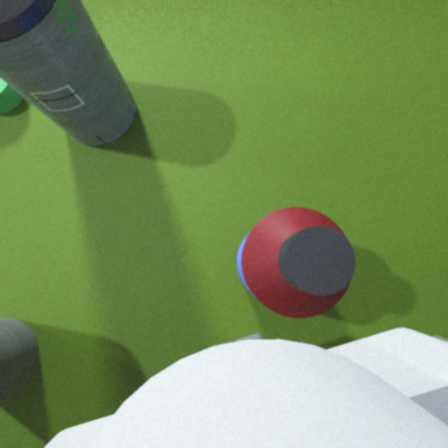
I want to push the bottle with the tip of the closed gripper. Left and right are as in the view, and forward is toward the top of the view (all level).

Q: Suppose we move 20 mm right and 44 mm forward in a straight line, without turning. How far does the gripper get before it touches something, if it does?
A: About 28 mm
